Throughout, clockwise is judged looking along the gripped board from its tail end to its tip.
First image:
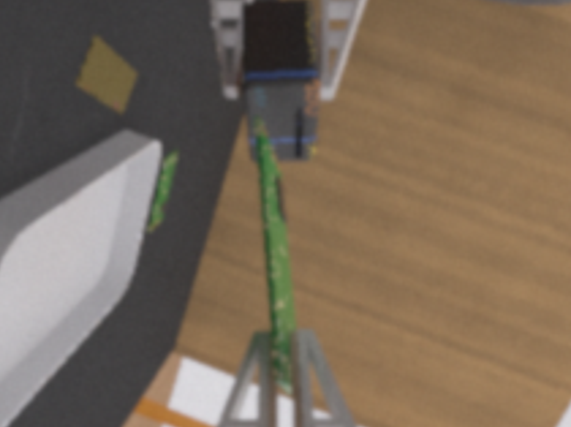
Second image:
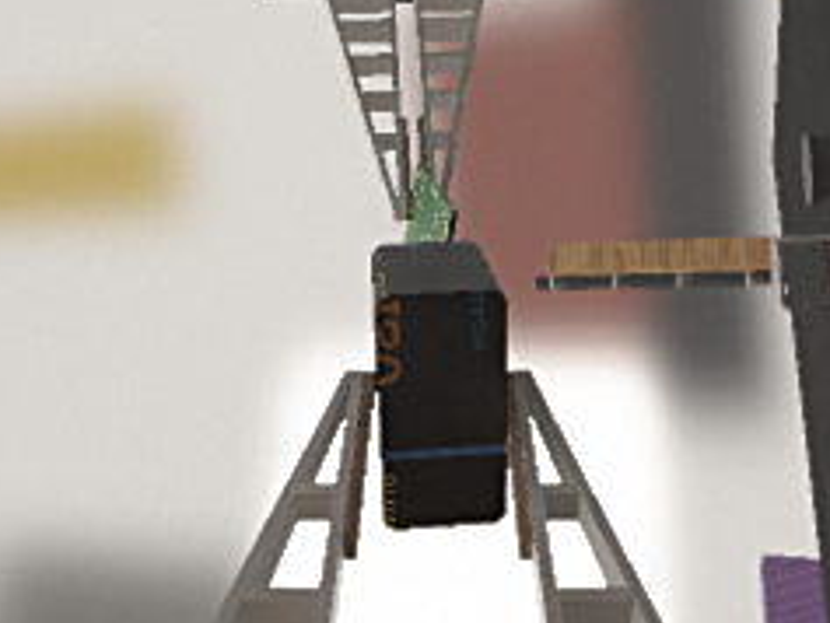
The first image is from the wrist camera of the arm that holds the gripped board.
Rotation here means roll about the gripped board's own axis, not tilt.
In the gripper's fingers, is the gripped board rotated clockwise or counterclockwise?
Counterclockwise
